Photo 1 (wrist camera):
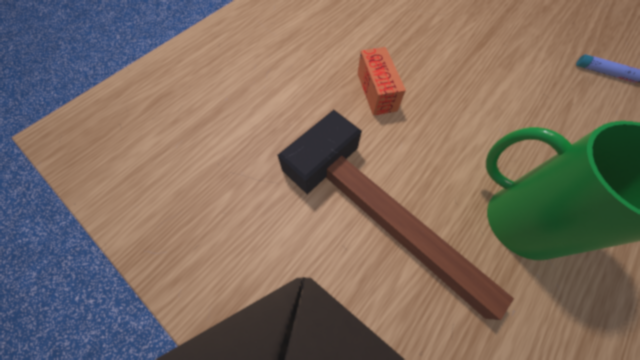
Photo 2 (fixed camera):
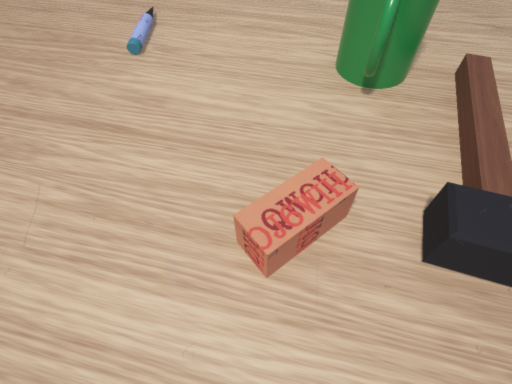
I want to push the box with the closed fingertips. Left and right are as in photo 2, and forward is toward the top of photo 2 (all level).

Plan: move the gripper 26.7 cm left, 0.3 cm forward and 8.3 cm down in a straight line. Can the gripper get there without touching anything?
No.
